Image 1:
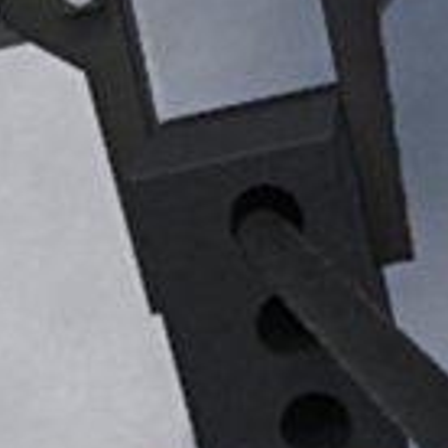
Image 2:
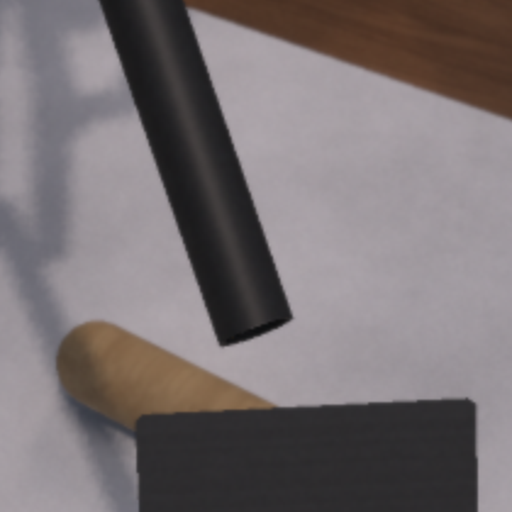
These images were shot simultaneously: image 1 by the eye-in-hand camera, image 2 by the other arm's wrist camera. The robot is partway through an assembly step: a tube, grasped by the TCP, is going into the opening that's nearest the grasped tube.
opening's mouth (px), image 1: (266, 221)
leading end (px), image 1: (263, 237)
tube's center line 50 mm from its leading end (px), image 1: (375, 350)
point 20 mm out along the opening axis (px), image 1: (255, 260)
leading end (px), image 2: (256, 332)
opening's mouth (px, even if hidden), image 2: (259, 412)
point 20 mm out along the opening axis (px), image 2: (250, 180)
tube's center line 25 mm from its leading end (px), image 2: (162, 61)
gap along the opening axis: 7.0 mm
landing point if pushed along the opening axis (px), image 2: (259, 412)
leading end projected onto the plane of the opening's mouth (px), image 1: (267, 224)
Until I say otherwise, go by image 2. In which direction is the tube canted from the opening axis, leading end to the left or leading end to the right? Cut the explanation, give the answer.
right
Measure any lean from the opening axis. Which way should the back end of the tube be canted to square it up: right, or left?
It should be canted right.
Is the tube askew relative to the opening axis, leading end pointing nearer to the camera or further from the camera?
nearer
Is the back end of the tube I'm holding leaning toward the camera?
No.
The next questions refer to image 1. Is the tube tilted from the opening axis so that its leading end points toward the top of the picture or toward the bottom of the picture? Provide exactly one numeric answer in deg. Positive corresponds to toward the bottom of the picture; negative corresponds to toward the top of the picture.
0
